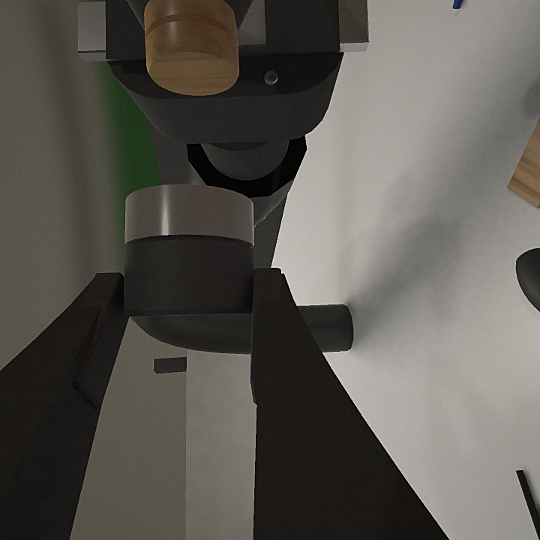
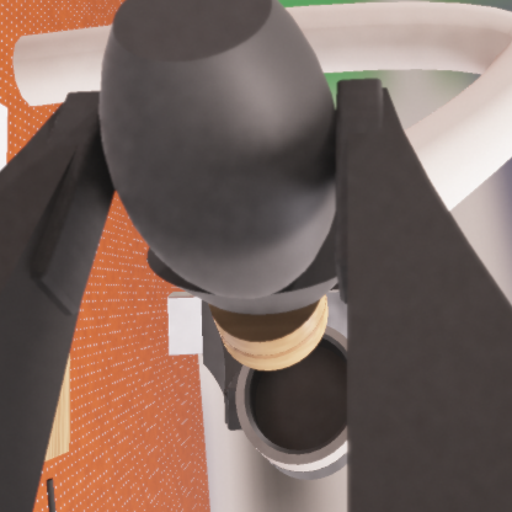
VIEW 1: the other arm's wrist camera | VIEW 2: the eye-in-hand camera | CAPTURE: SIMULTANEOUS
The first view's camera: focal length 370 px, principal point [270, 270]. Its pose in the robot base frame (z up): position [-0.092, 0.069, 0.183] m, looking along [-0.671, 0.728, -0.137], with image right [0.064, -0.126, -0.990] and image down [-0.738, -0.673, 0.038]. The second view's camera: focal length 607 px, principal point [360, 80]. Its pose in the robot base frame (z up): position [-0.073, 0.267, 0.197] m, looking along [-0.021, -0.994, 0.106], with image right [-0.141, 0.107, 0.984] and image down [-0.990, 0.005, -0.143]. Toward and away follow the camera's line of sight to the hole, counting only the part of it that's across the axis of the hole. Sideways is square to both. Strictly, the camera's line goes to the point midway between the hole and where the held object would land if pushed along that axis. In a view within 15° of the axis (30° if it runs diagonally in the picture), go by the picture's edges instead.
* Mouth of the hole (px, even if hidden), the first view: [191, 205]
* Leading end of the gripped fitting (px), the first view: [194, 76]
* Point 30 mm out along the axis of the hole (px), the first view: [191, 79]
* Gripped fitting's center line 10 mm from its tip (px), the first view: [192, 29]
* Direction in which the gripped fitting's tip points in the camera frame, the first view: [0.04, 1.00, 0.02]
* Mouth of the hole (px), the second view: [301, 388]
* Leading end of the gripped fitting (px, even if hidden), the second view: [274, 317]
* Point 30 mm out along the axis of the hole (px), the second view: [281, 345]
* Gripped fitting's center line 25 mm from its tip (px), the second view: [254, 240]
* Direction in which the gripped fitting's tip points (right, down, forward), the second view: [0.03, 0.74, 0.68]
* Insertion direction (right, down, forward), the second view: [0.04, 0.64, 0.77]
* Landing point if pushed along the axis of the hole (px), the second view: [293, 359]
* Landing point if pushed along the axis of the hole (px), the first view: [194, 197]

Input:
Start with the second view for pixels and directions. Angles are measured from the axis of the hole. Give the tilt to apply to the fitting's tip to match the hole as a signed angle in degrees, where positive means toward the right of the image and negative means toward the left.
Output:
+4°

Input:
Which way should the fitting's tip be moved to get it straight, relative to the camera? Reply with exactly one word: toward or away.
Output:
away

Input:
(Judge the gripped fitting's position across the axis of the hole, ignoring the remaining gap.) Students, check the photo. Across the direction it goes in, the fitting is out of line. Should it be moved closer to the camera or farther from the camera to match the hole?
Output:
Closer

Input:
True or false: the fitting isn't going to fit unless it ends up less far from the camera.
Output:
True

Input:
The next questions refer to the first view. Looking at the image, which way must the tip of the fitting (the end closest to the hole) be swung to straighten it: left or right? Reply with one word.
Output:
left

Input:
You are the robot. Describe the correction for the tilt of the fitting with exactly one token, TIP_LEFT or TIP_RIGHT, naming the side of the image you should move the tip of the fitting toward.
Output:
TIP_LEFT
